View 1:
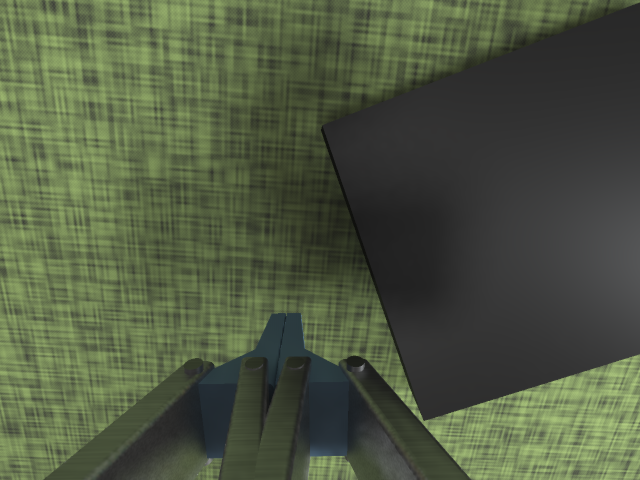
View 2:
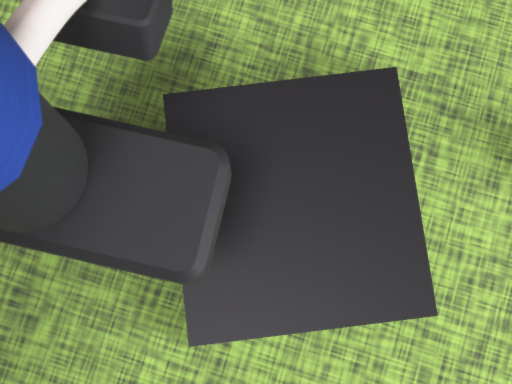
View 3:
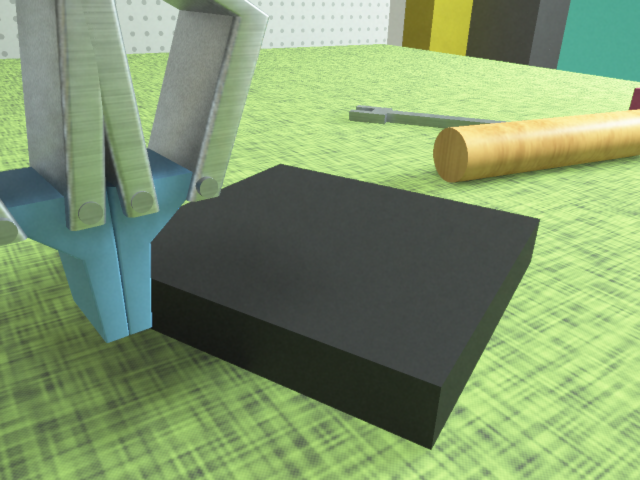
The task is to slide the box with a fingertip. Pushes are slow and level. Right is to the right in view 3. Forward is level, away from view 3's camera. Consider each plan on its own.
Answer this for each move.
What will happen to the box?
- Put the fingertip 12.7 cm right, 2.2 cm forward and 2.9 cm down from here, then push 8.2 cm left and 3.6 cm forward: It slides, and turns clockwise by about 25° (seen from above).
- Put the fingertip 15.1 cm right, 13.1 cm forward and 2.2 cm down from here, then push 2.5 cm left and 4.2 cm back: It slides, and turns clockwise by about 15° (seen from above).
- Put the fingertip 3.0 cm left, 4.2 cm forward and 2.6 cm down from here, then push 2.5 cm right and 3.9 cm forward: It slides, and turns clockwise by about 15° (seen from above).
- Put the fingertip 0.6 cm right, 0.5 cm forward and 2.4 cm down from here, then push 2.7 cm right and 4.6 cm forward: It slides along with almost no turn.
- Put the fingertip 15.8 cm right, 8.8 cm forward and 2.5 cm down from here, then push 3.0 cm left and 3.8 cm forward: It slides, and turns counterclockwise by about 20° (seen from above).
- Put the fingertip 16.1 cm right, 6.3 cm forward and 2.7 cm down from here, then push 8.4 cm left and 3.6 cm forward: It slides, and turns counterclockwise by about 15° (seen from above).
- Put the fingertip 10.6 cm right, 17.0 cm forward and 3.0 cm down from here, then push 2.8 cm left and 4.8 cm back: It slides along with almost no turn.
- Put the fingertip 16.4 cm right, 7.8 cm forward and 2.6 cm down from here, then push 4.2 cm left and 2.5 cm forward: It slides, and turns counterclockwise by about 10° (seen from above).
